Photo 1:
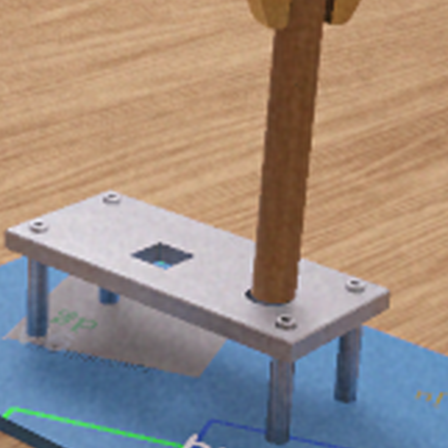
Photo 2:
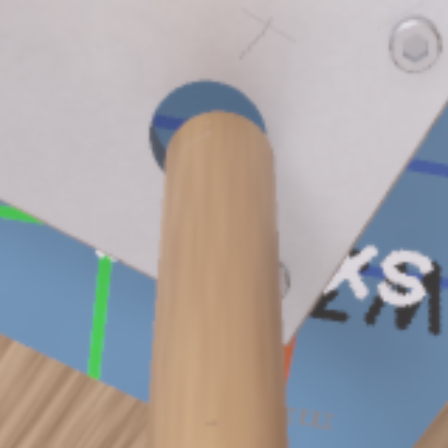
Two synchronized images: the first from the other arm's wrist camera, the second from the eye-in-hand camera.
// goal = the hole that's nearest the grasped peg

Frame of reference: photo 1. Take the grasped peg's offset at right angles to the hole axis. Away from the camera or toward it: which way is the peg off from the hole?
toward
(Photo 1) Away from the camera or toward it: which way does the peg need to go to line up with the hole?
away
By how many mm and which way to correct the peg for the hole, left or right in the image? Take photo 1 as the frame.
0.9 mm left
